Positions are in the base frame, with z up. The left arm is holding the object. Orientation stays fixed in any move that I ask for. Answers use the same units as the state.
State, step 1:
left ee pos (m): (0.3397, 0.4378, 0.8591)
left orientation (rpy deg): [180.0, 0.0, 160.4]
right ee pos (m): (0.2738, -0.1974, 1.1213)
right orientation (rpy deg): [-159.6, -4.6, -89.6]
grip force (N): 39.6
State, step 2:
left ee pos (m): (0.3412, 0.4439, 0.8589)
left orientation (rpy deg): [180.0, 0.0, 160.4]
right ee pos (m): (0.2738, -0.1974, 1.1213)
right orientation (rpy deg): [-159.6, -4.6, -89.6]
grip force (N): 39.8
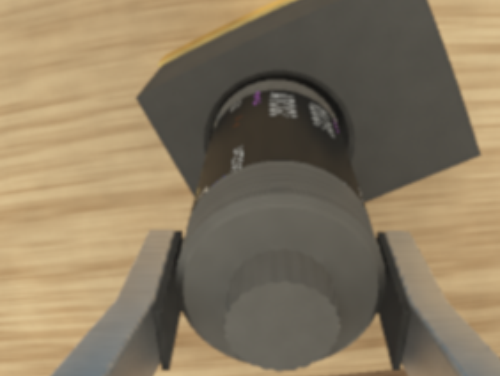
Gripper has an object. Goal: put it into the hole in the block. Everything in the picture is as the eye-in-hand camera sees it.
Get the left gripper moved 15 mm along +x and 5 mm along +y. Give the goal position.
(0.3562, 0.4489, 0.8589)

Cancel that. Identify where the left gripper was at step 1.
(0.3397, 0.4378, 0.8591)
